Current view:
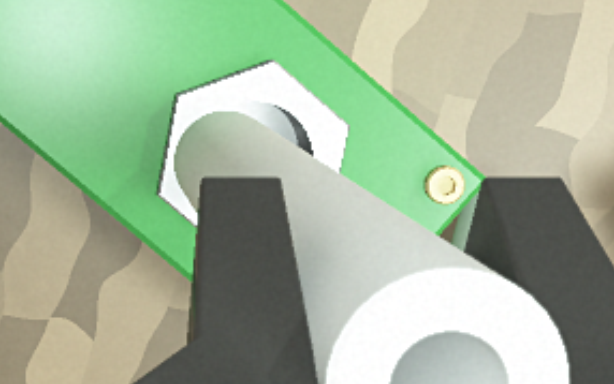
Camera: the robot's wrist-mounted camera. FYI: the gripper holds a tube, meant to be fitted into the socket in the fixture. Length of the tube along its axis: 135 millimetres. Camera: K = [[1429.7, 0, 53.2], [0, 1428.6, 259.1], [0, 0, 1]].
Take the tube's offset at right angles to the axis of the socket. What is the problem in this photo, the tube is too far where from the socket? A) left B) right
A
